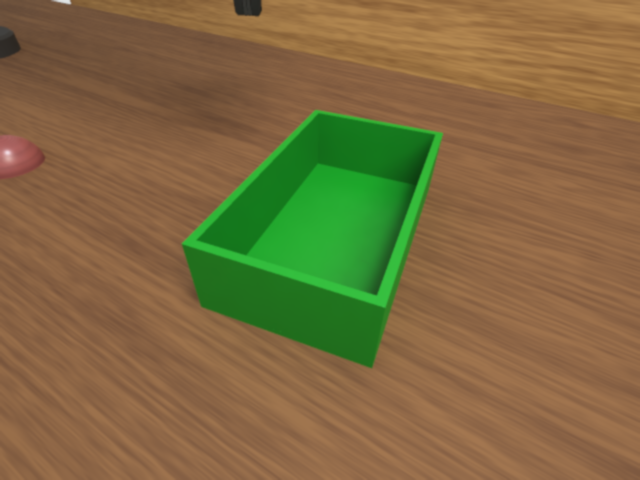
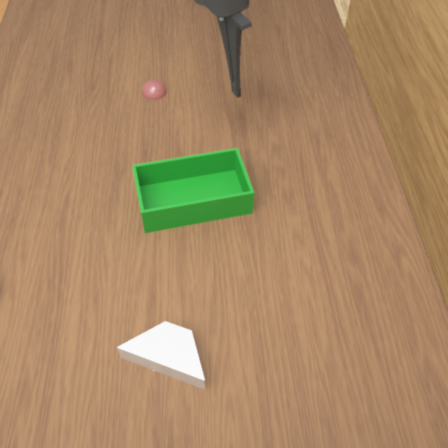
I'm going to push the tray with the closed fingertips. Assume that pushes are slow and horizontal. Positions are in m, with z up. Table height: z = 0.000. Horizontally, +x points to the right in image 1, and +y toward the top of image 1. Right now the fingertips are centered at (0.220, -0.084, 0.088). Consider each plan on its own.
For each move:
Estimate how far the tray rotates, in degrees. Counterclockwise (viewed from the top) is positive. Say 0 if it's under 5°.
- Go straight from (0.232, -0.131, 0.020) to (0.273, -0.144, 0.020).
-17
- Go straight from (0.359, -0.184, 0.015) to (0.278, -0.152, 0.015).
35
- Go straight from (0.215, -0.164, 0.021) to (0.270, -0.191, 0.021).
0
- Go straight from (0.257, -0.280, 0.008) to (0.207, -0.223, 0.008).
-18
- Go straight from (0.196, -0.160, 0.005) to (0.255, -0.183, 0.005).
0
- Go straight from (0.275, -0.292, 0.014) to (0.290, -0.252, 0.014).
8
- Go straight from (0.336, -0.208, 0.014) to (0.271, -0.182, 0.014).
10
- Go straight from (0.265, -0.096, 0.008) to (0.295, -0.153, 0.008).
-13
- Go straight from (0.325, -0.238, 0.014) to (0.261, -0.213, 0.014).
-30
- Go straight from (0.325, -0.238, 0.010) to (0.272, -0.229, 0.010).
-24
